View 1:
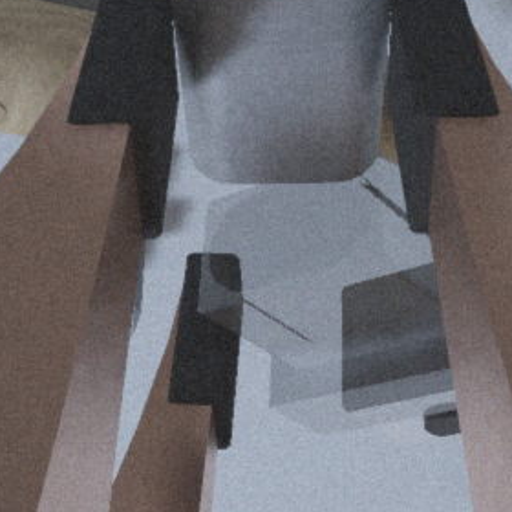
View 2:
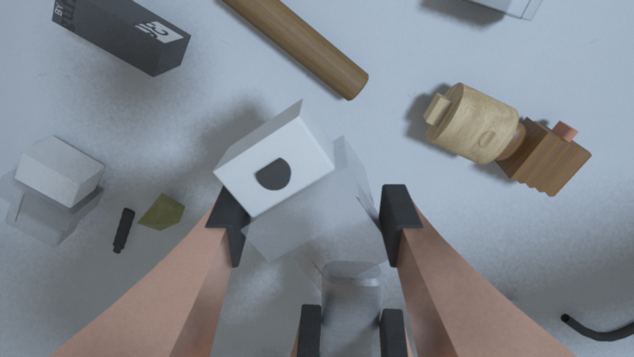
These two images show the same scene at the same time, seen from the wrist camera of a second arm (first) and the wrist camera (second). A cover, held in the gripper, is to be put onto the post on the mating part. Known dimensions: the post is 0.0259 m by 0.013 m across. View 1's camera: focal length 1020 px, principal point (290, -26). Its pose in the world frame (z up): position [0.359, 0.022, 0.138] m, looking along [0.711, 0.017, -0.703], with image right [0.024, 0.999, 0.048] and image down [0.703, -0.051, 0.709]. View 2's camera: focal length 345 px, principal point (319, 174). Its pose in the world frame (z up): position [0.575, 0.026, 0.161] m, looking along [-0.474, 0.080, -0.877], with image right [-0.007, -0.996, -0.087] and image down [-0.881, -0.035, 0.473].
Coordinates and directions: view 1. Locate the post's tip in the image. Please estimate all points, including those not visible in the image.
(284, 152)

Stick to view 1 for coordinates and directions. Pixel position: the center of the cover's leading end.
(287, 229)

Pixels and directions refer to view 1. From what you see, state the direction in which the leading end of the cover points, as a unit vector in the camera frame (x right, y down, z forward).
[-0.57, -0.56, -0.60]

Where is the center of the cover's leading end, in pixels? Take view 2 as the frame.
(355, 258)

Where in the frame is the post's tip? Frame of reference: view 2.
(354, 269)

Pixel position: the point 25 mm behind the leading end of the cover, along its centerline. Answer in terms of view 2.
(318, 210)

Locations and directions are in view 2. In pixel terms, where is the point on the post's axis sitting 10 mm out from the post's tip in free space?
(355, 250)

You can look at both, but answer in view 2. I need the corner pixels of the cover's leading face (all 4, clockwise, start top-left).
(321, 260), (388, 226), (396, 256), (320, 293)

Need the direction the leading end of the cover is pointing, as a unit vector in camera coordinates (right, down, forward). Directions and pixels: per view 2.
[0.55, 0.76, 0.35]

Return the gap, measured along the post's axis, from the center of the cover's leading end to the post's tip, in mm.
11

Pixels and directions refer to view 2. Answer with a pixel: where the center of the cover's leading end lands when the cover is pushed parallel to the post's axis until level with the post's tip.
(353, 279)

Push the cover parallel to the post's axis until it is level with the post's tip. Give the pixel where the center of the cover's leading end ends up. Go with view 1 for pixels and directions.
(286, 185)

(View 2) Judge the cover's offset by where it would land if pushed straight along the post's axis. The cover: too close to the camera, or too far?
Too close

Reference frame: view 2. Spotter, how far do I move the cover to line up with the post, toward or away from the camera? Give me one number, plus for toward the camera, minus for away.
-5 mm

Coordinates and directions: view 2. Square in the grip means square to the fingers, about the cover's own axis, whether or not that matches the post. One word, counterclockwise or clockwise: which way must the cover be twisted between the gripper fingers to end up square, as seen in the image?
counterclockwise

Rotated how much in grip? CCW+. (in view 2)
-2°

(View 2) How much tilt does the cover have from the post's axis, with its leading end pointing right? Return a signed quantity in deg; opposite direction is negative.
34

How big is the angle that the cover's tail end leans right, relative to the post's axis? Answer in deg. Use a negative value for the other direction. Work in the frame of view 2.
-34

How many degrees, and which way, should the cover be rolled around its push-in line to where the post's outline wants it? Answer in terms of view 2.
4° clockwise.

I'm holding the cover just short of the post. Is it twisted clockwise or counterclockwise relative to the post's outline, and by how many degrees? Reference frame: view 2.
Counterclockwise, 4 degrees.
